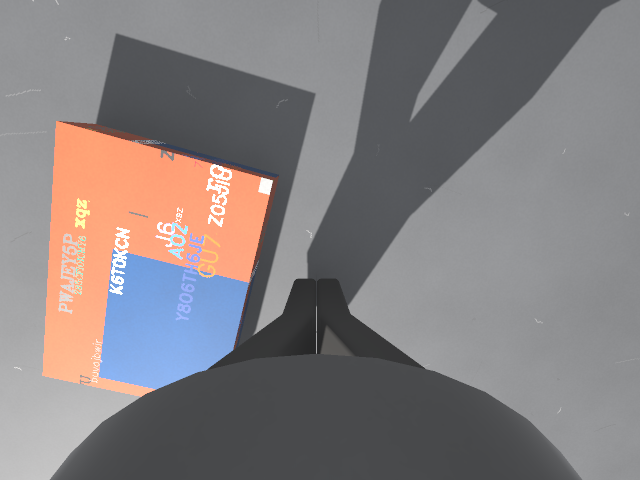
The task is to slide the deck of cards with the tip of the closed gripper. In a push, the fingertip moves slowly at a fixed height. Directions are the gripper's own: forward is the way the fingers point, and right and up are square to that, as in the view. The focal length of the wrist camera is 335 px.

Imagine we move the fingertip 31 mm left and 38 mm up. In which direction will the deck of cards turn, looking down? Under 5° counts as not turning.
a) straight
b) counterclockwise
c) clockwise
b
